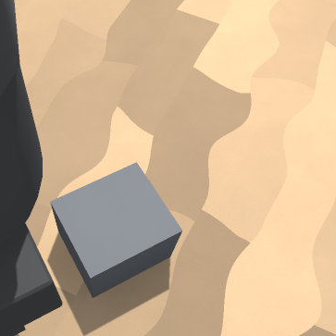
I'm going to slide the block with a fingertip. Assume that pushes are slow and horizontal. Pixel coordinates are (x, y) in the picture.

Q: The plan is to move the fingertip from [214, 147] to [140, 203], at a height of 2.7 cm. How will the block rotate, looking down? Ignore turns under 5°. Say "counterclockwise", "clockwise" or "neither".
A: neither
